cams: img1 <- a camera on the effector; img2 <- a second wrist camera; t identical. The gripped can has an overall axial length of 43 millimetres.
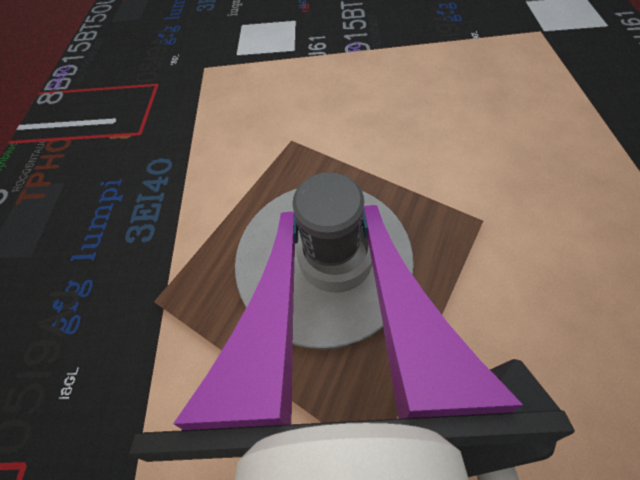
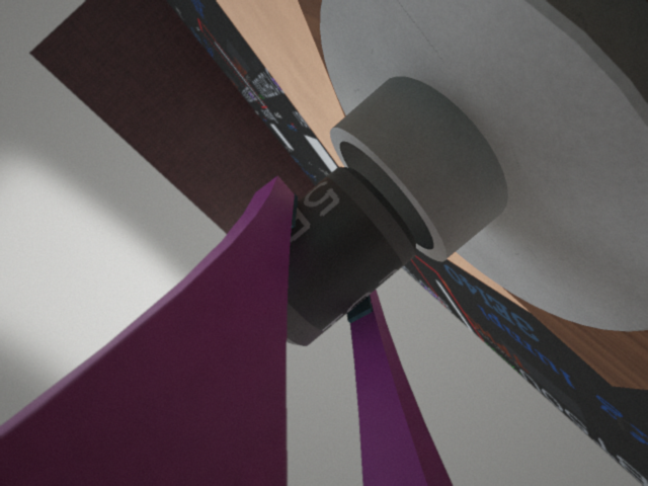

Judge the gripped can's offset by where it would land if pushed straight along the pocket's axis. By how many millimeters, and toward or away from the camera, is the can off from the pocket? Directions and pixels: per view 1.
0.9 mm away from the camera.
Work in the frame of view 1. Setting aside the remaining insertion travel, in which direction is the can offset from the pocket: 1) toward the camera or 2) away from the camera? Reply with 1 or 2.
2
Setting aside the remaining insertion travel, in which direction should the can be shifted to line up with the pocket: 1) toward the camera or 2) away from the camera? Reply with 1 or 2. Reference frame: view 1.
1
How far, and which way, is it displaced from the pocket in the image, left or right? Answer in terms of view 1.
2.3 mm left
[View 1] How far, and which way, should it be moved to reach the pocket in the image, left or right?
2.3 mm right
